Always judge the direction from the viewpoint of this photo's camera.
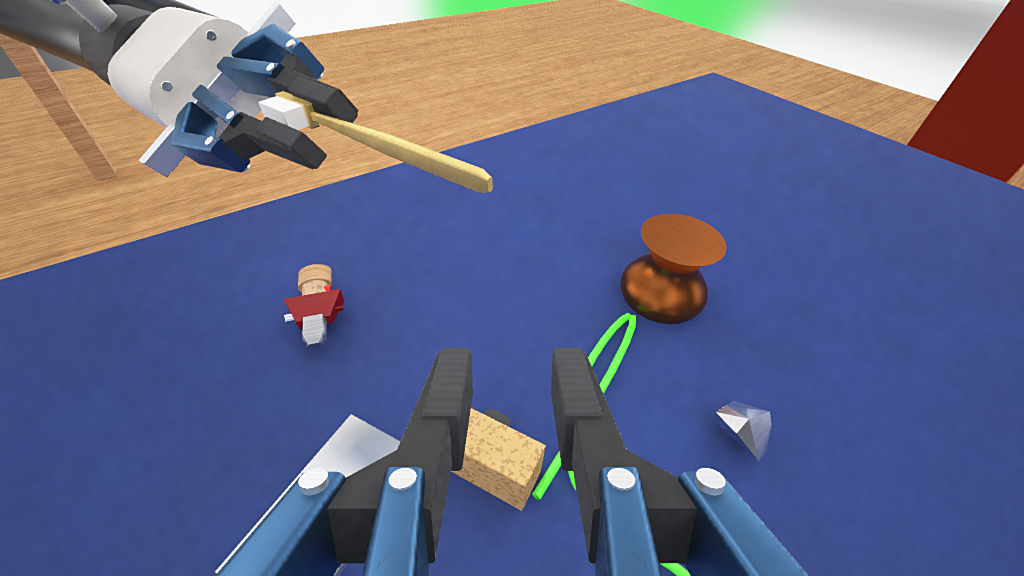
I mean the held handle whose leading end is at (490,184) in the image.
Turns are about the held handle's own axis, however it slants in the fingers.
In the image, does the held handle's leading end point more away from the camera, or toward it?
Toward

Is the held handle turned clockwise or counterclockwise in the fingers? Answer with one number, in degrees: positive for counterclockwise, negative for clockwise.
-29.5
